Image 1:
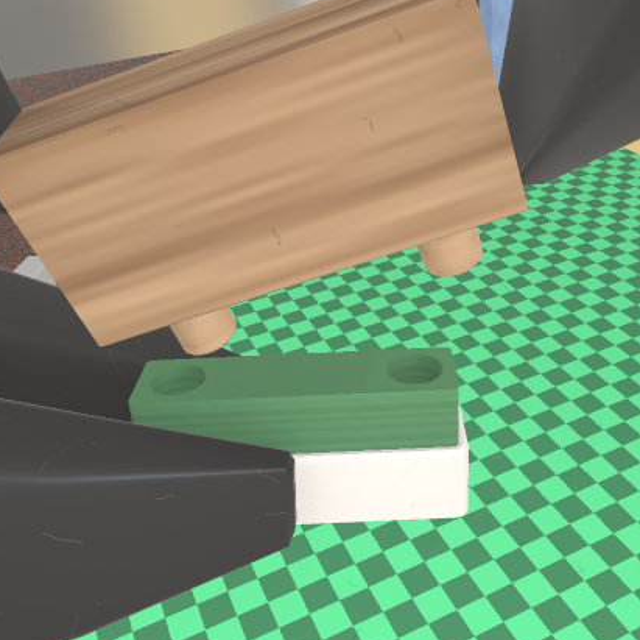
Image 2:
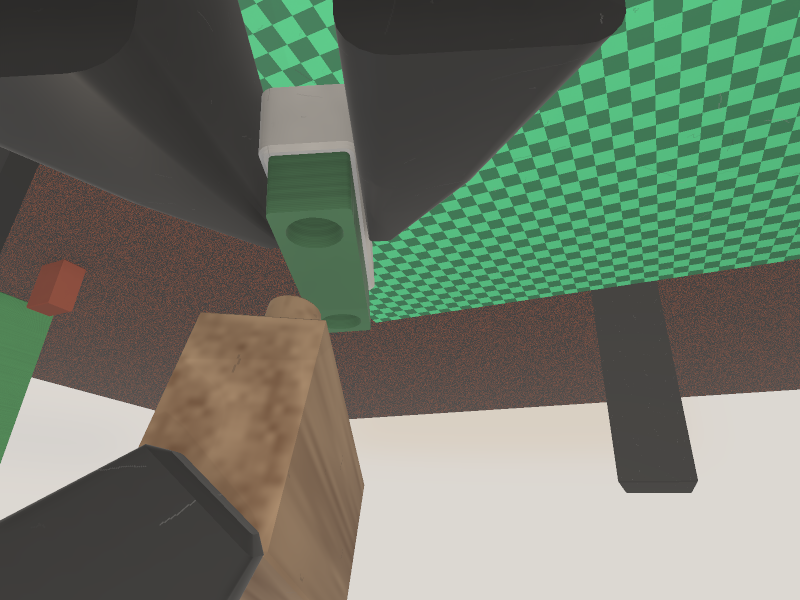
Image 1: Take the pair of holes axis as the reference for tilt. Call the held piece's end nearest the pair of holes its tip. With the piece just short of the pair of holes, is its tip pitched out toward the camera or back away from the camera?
Back away from the camera

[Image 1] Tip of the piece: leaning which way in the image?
Right

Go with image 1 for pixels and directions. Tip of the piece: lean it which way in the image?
Left

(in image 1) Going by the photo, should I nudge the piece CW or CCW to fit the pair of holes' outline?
Nudge it 2° CW.

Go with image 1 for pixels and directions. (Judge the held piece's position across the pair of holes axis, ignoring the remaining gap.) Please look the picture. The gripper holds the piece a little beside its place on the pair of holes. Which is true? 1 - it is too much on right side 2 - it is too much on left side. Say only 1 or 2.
1

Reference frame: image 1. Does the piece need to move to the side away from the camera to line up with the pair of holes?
Yes

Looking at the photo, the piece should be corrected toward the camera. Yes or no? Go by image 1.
No

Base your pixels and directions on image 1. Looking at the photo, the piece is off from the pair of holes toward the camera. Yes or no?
Yes
